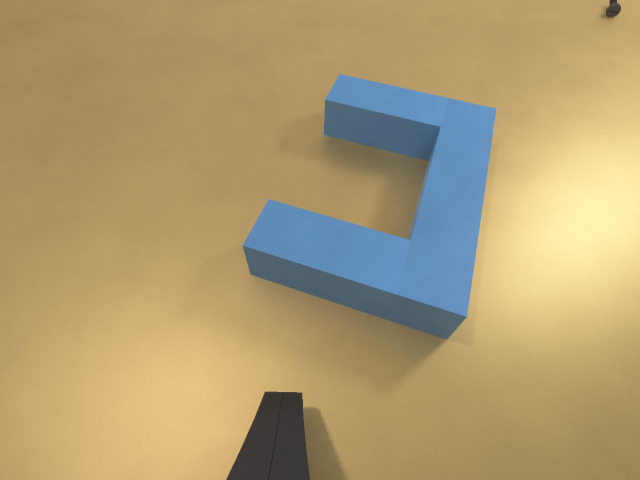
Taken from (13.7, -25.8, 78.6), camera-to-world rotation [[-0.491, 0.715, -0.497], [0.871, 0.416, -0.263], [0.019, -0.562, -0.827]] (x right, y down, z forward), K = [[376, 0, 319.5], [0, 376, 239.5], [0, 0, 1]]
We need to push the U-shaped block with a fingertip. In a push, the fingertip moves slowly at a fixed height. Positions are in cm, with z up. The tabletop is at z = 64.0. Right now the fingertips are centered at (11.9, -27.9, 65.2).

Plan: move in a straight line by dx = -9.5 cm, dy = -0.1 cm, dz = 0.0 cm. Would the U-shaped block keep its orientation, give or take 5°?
Yes
